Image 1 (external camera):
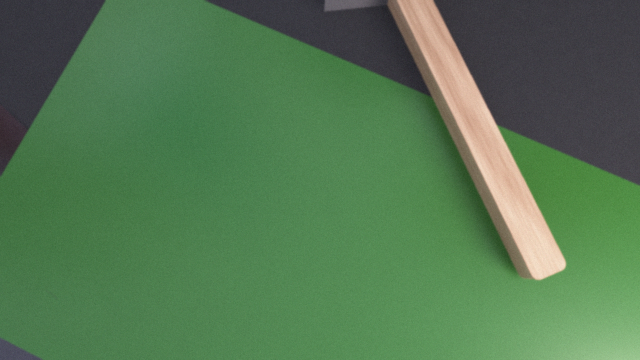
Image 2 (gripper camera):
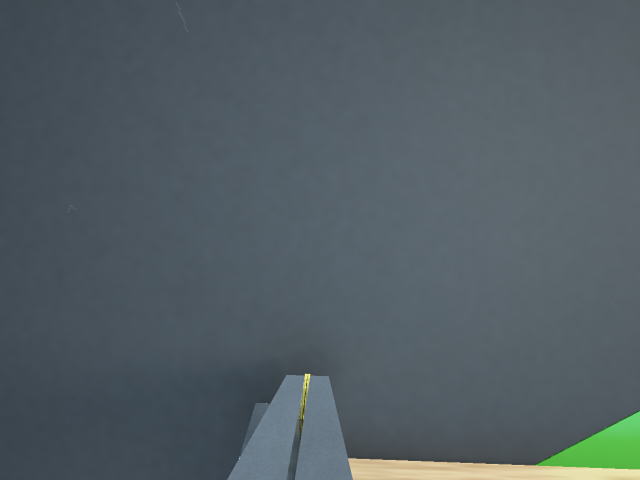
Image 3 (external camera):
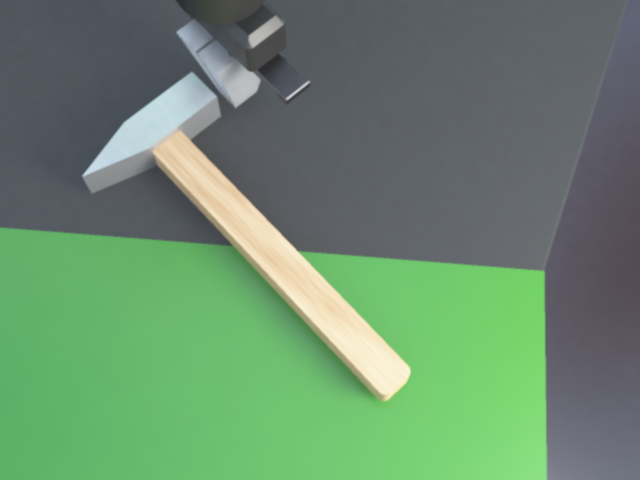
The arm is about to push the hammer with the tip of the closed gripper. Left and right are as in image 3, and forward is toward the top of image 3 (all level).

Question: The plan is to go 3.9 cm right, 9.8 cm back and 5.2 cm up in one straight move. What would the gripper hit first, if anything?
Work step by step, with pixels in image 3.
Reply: Path of the gripper's tip: (238, 92) to (294, 196)
Height above the table: 1.0 cm to 6.3 cm
Nothing is in the way.
Answer: Nothing
